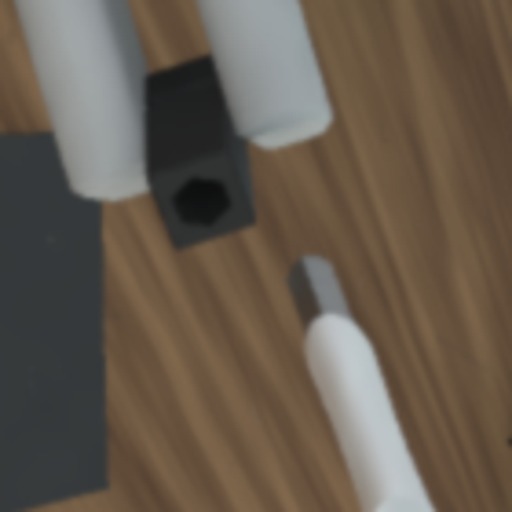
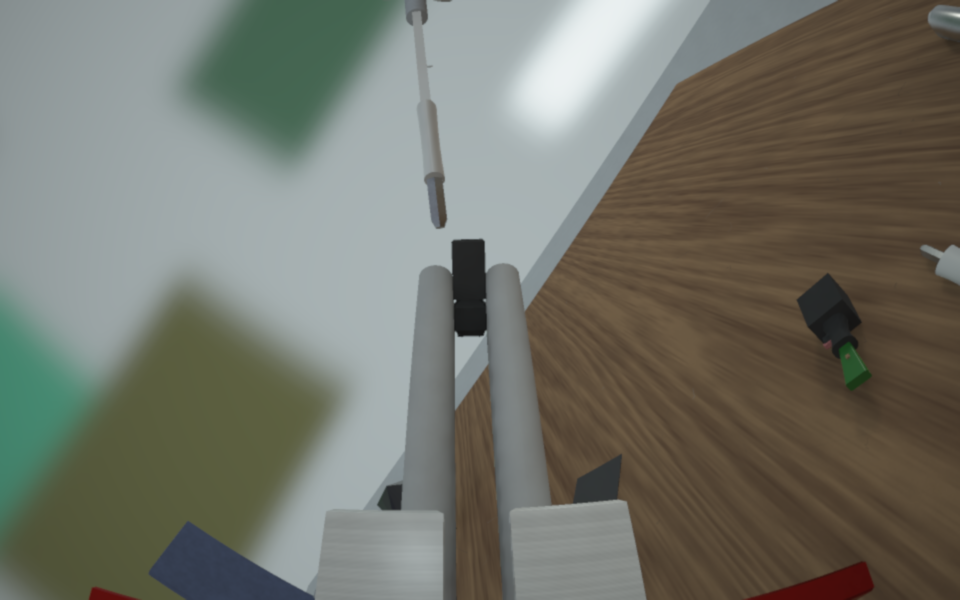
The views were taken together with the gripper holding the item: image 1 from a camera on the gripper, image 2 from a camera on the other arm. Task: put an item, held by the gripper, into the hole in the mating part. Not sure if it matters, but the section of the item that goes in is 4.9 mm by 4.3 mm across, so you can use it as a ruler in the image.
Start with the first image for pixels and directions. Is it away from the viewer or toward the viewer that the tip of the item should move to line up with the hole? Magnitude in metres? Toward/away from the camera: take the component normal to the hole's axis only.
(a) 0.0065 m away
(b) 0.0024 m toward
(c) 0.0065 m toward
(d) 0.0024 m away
c
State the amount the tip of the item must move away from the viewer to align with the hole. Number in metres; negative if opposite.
-0.0065
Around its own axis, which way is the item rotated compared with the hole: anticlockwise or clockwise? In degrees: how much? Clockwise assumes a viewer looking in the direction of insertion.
Anticlockwise, 2 degrees
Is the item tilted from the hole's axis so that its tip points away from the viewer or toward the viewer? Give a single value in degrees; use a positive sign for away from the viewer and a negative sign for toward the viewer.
-12
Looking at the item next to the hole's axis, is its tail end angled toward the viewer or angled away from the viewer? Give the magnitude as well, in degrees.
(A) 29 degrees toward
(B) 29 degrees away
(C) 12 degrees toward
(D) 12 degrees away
D
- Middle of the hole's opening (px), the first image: (201, 202)
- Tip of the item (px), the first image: (305, 264)
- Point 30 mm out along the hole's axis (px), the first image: (215, 386)
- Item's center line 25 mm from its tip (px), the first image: (377, 456)
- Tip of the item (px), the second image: (440, 227)
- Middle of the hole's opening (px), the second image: (468, 239)
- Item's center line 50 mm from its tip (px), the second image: (422, 65)
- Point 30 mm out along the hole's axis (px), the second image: (464, 120)
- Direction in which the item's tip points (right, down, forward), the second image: [0.13, 0.99, -0.08]
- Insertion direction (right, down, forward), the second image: [0.03, 0.99, 0.15]
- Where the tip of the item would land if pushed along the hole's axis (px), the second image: (440, 239)
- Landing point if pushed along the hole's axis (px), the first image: (303, 247)
